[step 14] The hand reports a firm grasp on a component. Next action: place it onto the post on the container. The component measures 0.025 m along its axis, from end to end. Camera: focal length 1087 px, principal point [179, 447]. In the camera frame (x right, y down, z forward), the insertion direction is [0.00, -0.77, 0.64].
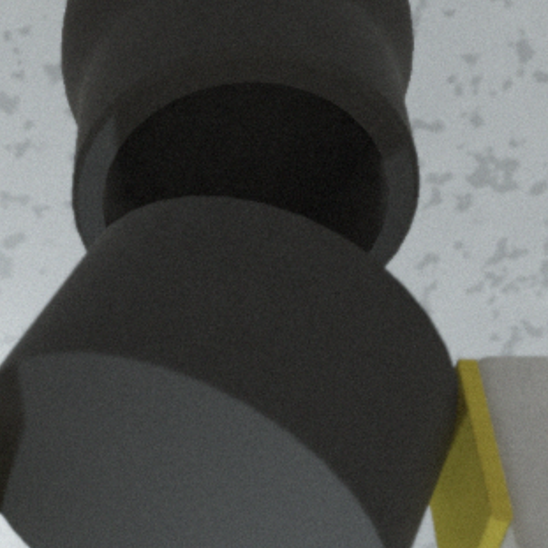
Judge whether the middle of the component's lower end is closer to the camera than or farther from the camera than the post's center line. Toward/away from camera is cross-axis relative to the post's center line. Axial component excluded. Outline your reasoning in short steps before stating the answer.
Leading end at [258, 368], post at [245, 209]
Gap along the axis ≈ 19.5 mm
Pushed straight on, it lands at [250, 257]
Its miss has a component of 48.5 px farther from the camera
Scale that way ≈ 6.27 px/mm
Offset = 48.5 / 6.27 = 7.7 mm
Final answer: farther
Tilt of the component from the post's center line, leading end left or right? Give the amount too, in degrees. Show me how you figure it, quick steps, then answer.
Leading end at [258, 368]
20 mm back along its center line: [187, 492]
If it were straight, that would be at [266, 506]
The difference has a component of 78.1 px left
At about 9.49 px/mm, that's 78.1 / 9.49 = 8.2 mm
Its back end leans asin(8.2 / 20) = 24° that way, so its leading end points right
Final answer: right, 24°
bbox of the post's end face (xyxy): [78, 57, 413, 329]
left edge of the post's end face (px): [80, 222]
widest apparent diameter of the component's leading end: 409 px
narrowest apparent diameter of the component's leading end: 274 px
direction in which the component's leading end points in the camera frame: [0.41, -0.70, 0.58]
